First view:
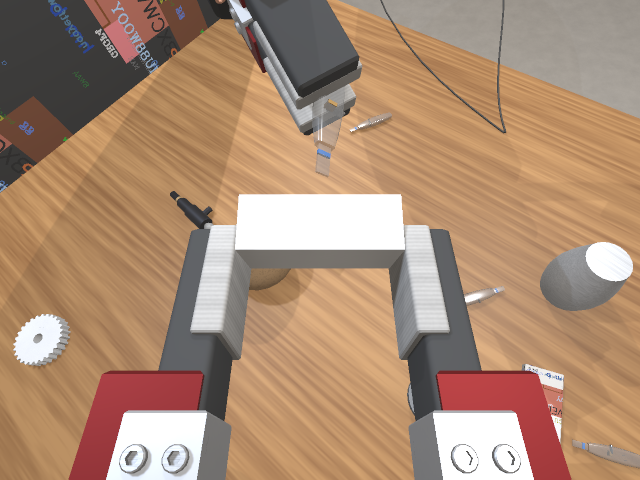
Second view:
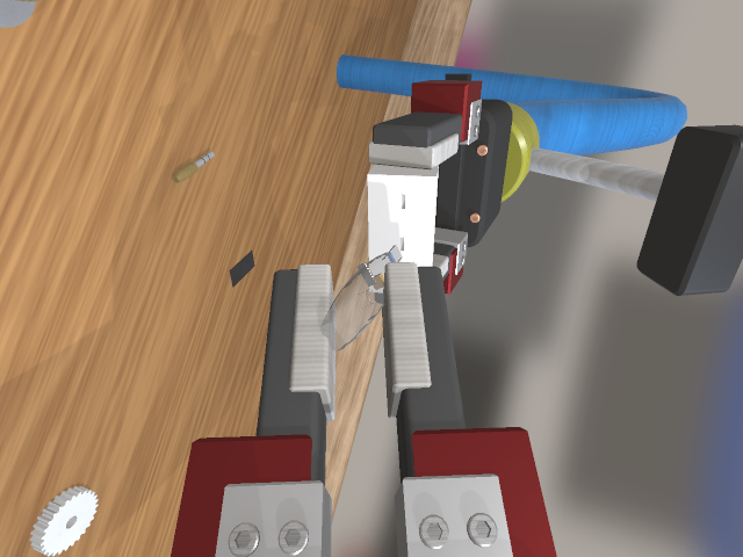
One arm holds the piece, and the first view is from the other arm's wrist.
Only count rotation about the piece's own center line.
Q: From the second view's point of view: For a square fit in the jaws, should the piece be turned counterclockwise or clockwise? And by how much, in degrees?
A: 30° clockwise

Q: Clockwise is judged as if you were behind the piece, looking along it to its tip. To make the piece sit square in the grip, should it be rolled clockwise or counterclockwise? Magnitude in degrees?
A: 30° clockwise

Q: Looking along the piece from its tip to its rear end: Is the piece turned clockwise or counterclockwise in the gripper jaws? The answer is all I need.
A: clockwise
